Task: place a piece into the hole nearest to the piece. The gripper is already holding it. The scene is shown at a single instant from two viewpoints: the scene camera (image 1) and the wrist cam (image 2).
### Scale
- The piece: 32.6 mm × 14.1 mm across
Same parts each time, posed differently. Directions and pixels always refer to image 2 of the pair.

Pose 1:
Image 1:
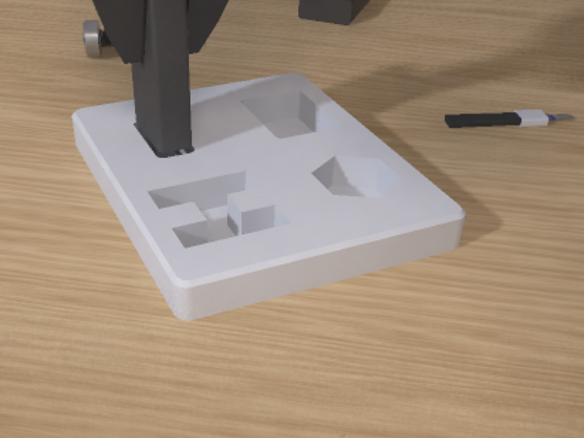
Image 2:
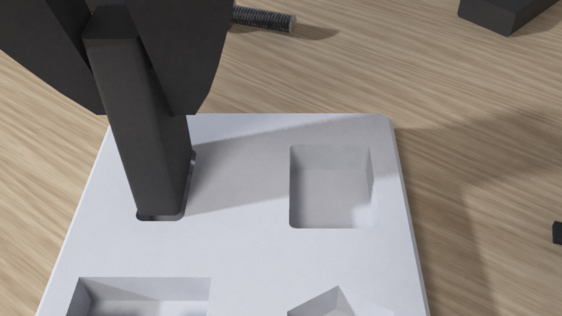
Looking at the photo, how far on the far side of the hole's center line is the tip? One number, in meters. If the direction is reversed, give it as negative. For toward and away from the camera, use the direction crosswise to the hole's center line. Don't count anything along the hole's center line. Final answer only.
0.000

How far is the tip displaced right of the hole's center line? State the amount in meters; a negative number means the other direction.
0.000

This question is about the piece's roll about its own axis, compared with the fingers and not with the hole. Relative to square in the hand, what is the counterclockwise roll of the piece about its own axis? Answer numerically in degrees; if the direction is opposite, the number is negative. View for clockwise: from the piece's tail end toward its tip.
0
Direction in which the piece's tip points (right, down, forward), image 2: [0.01, 0.71, 0.70]

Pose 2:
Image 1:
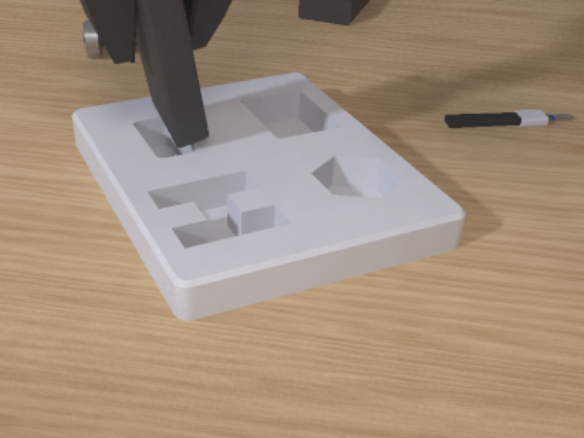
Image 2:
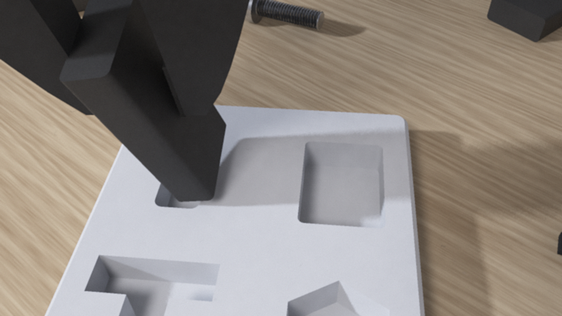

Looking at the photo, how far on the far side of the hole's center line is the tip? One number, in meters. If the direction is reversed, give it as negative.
-0.004

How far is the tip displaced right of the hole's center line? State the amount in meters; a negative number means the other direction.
+0.006

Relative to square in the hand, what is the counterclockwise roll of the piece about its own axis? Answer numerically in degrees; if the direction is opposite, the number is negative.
-5
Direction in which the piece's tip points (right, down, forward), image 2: [0.26, 0.50, 0.83]

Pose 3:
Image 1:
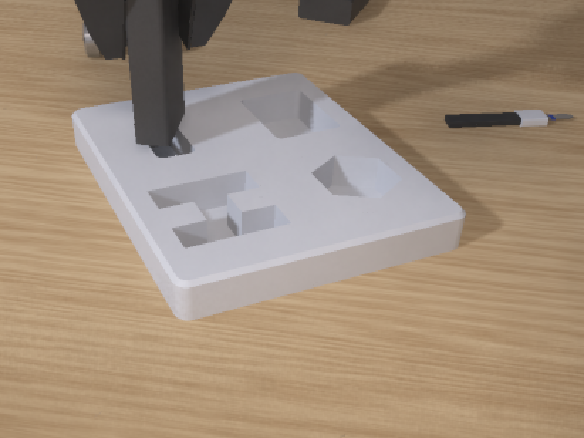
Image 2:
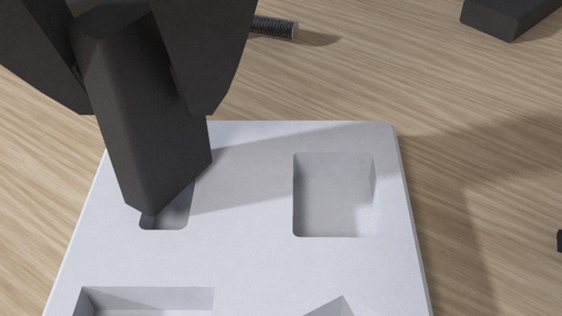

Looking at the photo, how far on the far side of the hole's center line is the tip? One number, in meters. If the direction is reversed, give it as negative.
+0.002

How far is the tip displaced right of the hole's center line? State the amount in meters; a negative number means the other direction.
+0.001

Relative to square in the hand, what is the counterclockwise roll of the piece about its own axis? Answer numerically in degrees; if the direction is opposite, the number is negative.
-32
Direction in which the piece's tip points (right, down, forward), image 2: [0.01, 0.72, 0.70]
